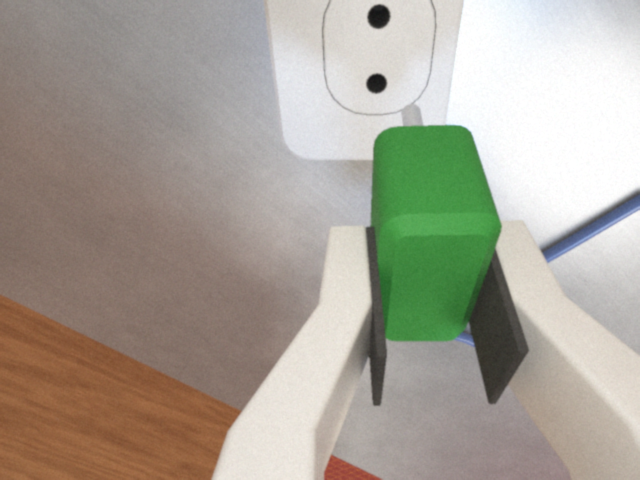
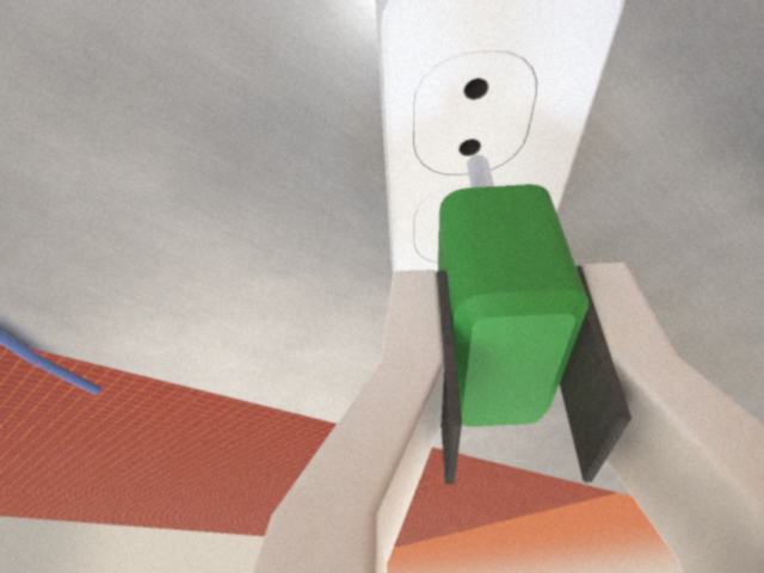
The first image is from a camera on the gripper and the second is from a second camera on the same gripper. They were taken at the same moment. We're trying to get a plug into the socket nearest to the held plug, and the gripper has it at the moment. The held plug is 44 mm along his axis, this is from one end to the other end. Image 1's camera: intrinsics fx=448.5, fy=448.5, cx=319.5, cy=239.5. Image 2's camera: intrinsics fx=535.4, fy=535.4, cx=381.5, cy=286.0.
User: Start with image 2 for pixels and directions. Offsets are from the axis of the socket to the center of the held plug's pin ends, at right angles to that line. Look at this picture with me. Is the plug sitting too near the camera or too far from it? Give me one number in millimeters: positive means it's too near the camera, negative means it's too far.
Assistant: +10.8 mm
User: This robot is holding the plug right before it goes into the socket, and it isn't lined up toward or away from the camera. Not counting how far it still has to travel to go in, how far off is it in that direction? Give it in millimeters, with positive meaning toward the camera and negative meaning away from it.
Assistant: +10.8 mm
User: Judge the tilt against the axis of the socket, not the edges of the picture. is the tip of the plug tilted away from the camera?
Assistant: yes
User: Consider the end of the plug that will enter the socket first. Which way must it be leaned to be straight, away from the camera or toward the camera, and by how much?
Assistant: Toward the camera, 7°
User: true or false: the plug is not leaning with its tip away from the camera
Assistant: false
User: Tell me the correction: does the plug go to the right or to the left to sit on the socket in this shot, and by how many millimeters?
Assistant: To the right, 4.2 millimeters
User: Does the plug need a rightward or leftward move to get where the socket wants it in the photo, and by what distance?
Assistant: Rightward, 4.2 mm
